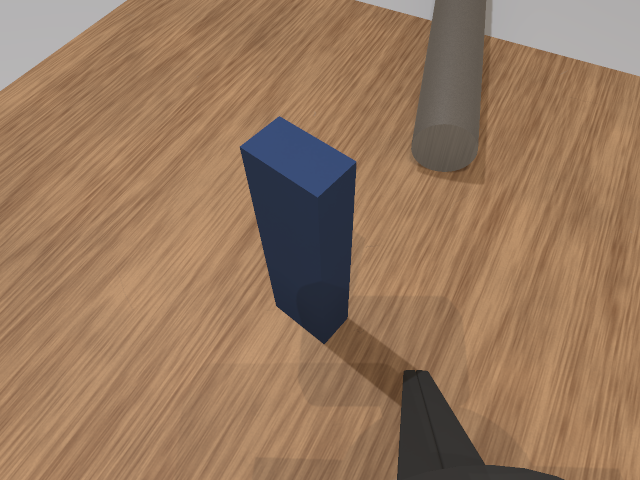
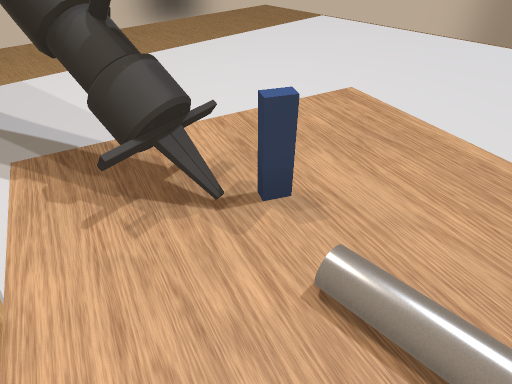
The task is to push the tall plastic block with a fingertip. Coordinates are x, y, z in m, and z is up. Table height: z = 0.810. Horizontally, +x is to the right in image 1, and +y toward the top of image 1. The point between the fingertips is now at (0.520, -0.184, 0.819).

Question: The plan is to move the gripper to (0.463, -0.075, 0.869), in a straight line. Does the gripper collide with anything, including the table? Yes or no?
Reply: Yes

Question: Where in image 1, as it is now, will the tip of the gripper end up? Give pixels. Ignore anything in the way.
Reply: (259, 69)

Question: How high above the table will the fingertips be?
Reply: 0.059 m

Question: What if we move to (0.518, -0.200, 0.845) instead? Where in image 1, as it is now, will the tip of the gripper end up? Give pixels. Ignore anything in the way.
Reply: (427, 402)
